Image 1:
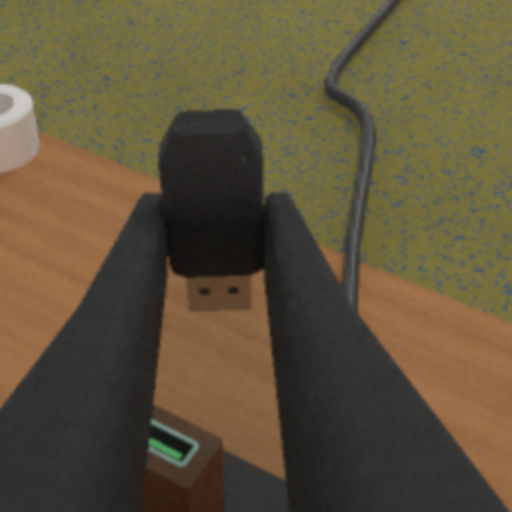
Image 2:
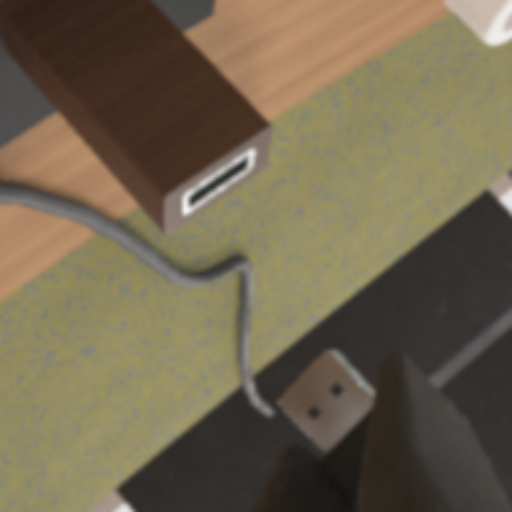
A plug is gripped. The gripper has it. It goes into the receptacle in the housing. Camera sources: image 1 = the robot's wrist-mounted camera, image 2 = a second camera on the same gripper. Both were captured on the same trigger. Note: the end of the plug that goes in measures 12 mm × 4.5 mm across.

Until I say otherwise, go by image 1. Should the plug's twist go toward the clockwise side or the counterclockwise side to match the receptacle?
clockwise
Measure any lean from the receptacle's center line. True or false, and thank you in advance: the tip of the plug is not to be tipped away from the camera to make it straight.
True
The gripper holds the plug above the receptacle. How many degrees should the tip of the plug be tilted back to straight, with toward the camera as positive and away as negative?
+2°
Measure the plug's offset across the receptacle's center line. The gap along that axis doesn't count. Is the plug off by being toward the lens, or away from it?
Away from the lens, 8 mm.
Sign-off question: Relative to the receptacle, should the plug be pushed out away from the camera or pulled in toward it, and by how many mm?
In toward the camera, 8 mm
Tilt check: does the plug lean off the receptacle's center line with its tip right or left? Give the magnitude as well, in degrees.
right, 2 degrees
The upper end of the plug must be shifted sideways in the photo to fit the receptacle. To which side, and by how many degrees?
Right, 2°
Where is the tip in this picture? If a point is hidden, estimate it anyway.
(220,303)
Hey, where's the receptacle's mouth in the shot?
(162,441)
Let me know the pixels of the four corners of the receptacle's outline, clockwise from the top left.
(144,420), (194,445), (181,463), (131,436)
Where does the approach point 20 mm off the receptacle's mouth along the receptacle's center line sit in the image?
(157,375)
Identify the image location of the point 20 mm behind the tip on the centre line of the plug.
(215,225)
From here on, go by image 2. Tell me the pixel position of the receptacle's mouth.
(218,181)
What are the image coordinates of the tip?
(306,375)
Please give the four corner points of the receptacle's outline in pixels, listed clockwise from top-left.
(187,195), (249,153), (247,168), (187,210)
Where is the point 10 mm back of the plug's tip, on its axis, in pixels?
(347,420)
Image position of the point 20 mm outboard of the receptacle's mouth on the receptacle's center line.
(301,272)
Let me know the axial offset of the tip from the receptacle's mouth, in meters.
0.030 m
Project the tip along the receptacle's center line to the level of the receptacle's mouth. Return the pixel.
(188,240)
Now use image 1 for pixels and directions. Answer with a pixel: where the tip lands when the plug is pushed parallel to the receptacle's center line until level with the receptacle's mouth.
(222,406)
